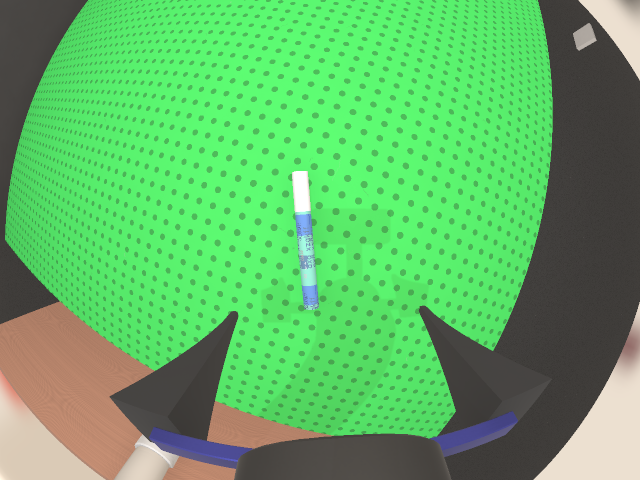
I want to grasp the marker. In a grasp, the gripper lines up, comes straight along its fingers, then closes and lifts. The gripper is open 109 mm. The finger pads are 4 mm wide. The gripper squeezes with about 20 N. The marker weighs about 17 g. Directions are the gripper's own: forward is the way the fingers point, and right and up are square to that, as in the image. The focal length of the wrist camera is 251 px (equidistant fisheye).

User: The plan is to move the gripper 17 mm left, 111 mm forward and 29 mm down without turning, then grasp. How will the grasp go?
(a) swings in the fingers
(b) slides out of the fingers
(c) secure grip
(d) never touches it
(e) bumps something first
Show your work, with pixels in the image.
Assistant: Open fingertips: [256, 271] and [361, 269]
Their height above the table: 8 mm
Way in: clear.
The fingers overlap it by 8 mm from their tips.
Width at the pads: 15 mm
Once gripped, the pads press on it about 5° from head-on.
Weight: about 17 g
Center of mass: [305, 241]
The pads can hold that.
Answer: c

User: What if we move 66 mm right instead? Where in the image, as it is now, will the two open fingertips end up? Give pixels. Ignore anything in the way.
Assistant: [348, 314] and [500, 297]

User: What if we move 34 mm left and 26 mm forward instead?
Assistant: [204, 289] and [358, 289]

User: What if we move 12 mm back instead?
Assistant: [232, 326] and [426, 320]

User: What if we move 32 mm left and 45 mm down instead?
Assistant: [209, 360] and [362, 363]

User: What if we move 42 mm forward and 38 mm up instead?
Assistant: [246, 231] and [405, 227]

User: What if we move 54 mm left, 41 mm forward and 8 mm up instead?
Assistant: [187, 270] and [328, 269]

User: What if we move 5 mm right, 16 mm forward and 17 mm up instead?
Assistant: [247, 276] and [422, 271]
